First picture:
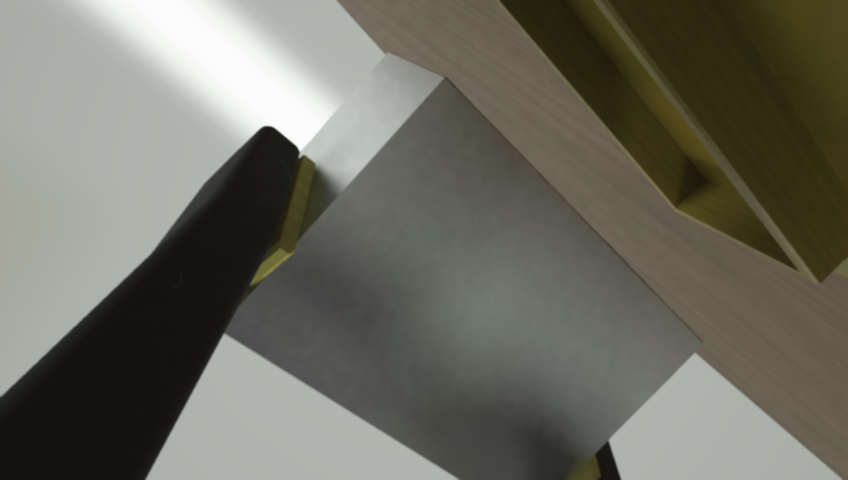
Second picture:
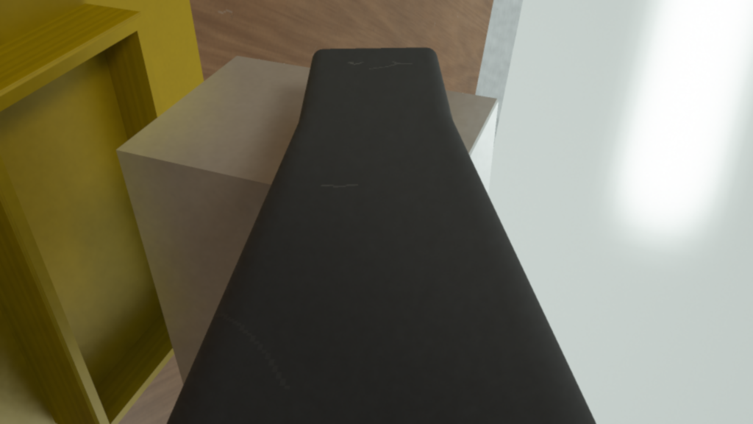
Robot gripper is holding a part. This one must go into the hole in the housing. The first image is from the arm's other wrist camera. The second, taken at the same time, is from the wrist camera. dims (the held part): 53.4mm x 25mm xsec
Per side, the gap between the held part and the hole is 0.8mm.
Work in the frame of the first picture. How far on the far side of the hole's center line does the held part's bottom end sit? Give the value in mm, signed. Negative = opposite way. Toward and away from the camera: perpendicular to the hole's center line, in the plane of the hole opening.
0

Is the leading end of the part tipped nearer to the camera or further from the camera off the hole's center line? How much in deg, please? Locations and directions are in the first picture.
0 deg

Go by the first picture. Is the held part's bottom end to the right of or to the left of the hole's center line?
left
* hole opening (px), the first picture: (634, 117)
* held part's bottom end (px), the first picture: (548, 198)
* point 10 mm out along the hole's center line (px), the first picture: (582, 173)
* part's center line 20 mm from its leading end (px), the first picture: (449, 304)
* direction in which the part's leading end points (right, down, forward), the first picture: [0.67, -0.73, -0.09]
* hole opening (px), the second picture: (122, 240)
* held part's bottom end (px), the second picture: (216, 263)
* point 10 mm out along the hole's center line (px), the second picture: (179, 256)
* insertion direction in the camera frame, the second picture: [-0.93, -0.21, 0.29]
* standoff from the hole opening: 15 mm
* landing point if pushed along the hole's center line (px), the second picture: (127, 240)
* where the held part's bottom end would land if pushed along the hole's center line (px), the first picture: (627, 113)

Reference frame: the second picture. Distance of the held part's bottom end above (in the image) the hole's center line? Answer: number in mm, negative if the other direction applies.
0
